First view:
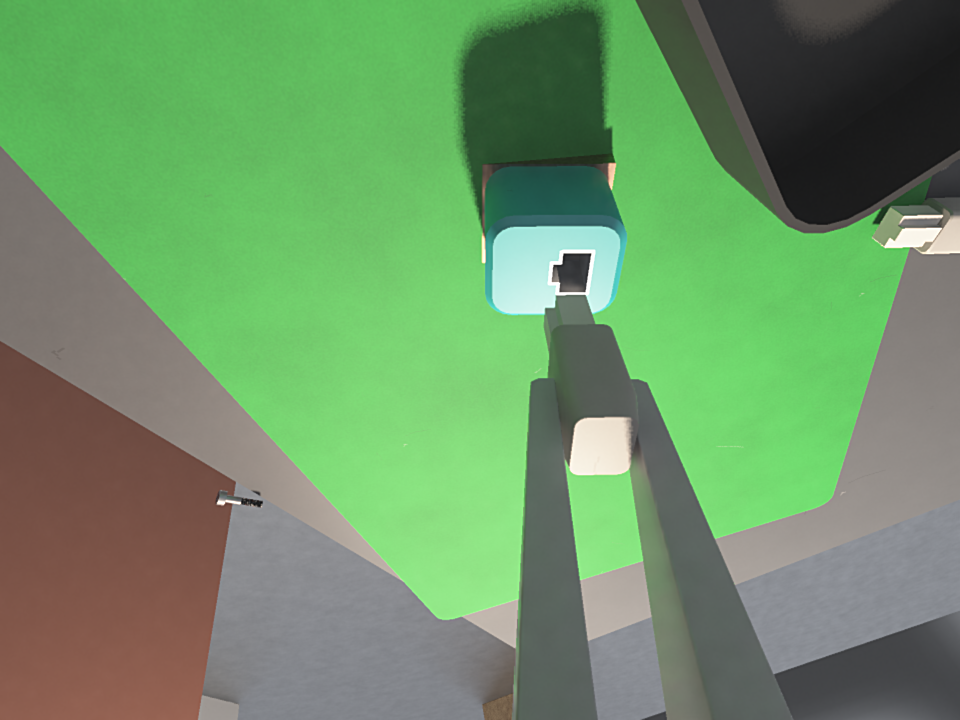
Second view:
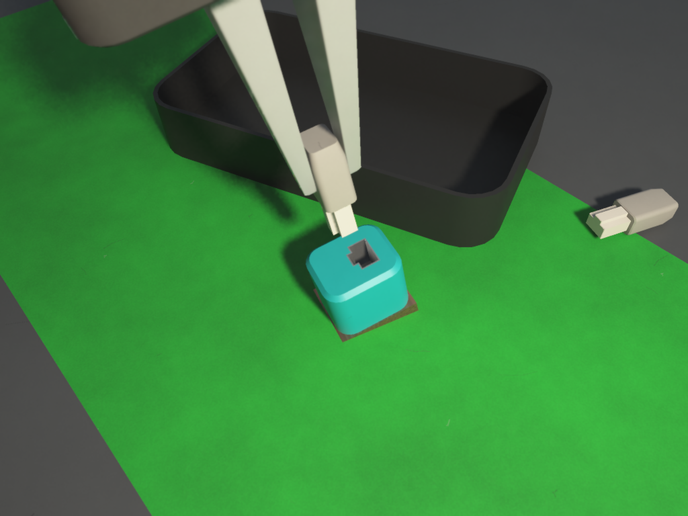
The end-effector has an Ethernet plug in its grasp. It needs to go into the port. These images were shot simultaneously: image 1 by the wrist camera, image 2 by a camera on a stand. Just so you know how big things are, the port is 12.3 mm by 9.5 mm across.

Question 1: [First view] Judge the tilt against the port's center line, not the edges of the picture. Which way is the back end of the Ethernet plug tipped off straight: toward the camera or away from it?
The back end is tipped toward the camera.

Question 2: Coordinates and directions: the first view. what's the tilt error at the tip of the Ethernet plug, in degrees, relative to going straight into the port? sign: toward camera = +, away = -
-6°

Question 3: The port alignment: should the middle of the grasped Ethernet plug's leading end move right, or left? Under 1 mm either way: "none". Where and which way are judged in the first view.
Right

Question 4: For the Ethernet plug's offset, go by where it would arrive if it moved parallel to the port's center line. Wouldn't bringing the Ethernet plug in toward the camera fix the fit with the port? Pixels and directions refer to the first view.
No

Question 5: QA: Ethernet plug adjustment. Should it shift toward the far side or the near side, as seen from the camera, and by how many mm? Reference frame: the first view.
Far side, 2.7 mm
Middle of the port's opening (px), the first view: (574,273)
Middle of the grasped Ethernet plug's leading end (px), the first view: (568,315)
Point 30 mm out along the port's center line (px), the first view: (591,353)
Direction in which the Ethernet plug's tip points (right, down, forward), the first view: [-0.02, -0.60, 0.80]
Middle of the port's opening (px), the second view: (363,253)
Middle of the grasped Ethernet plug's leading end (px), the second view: (343,225)
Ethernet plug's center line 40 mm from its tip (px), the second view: (317,140)
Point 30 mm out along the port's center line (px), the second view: (350,205)
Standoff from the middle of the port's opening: 19.4 mm
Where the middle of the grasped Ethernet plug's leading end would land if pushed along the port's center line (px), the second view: (353,254)
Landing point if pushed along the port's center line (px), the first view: (559,267)
